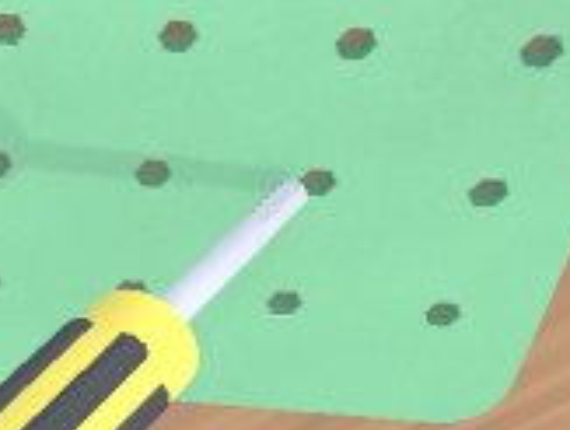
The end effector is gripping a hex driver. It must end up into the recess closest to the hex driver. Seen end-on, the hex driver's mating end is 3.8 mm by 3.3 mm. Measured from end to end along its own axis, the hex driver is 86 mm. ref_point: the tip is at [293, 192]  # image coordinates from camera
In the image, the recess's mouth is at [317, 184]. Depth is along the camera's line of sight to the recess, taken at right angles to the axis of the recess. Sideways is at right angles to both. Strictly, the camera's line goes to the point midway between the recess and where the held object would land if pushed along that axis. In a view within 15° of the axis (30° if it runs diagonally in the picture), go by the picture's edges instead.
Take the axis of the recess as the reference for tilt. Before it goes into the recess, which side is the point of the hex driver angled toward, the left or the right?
It's angled toward the right.
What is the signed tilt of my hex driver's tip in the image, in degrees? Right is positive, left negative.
29°
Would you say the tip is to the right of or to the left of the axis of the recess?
Left
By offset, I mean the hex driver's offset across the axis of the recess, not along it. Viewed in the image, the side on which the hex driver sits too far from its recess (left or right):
Left
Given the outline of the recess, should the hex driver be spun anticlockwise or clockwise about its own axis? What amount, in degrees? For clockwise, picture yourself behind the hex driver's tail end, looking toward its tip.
Hard to tell from this view: somewhere between 4° clockwise and 27° anticlockwise. A closer look or another angle would help.
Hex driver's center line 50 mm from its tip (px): [61, 420]
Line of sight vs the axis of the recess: 36°
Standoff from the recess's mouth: 2.0 mm
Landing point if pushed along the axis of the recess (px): [291, 182]
